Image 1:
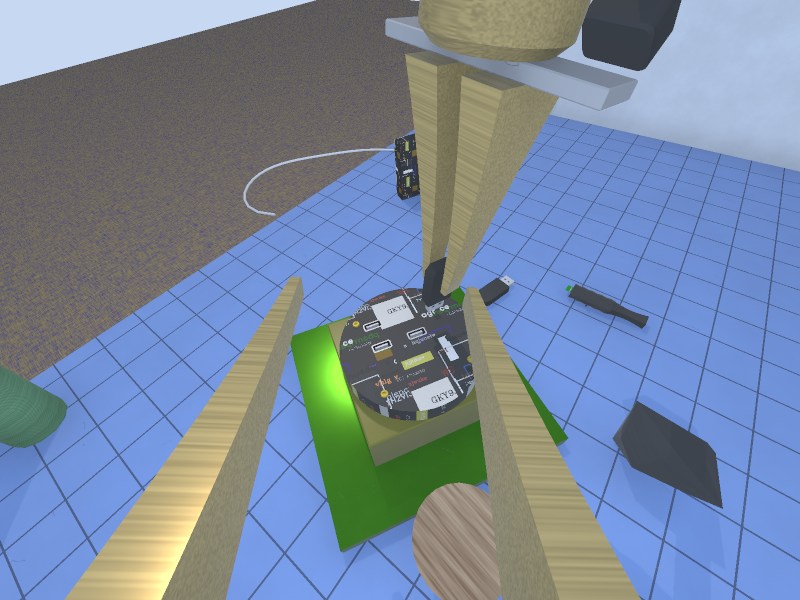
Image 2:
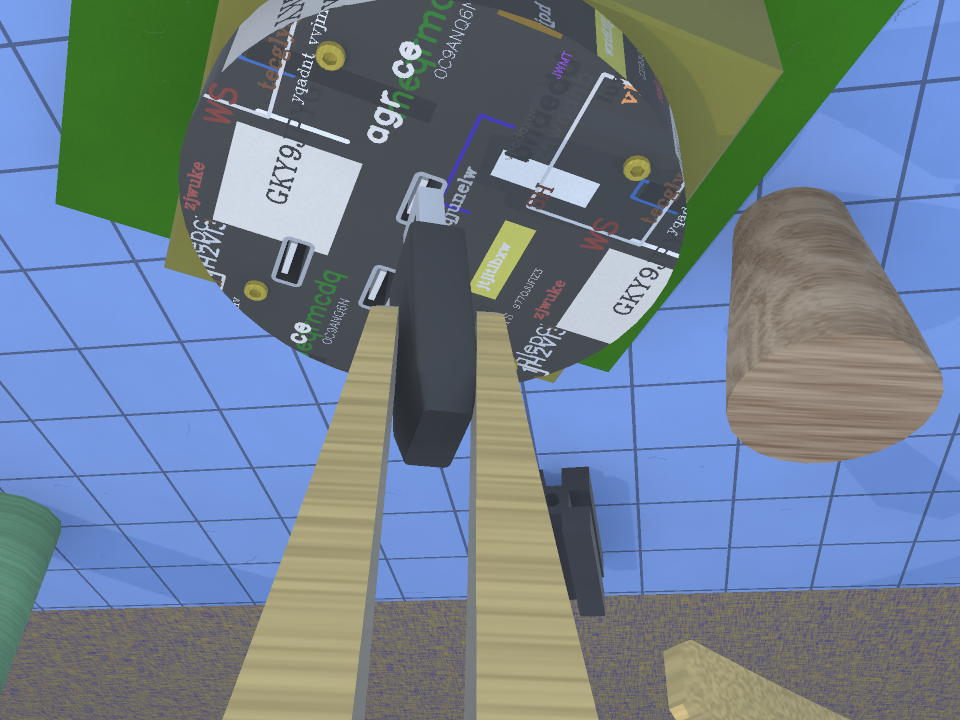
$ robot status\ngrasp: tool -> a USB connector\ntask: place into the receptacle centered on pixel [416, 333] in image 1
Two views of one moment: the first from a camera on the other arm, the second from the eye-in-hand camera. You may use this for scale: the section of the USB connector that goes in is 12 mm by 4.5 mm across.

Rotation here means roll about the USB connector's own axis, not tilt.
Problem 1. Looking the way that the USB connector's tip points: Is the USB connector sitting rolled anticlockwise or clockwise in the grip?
Clockwise
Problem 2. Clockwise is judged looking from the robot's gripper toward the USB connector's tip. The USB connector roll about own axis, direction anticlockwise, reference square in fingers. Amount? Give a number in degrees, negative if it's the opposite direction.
-12
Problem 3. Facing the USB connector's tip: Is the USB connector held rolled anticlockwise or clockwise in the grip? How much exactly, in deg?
12° anticlockwise
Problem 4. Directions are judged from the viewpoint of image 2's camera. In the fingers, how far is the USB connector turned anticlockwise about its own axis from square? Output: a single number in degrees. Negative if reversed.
-12
